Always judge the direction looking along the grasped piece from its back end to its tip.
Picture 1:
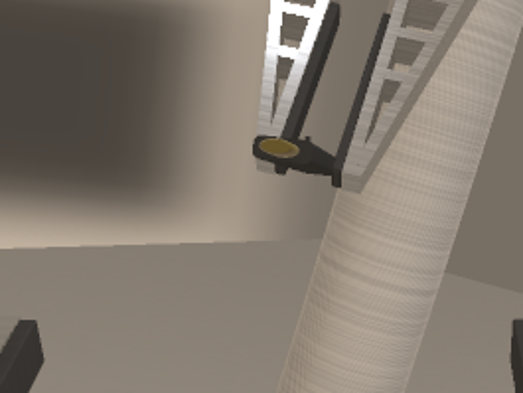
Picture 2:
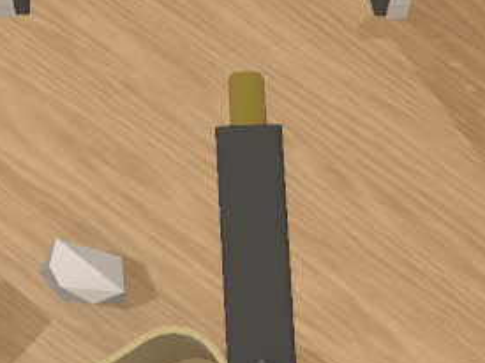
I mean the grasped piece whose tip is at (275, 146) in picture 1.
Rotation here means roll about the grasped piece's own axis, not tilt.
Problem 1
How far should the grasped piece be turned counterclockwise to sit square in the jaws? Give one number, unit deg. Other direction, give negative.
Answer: 7
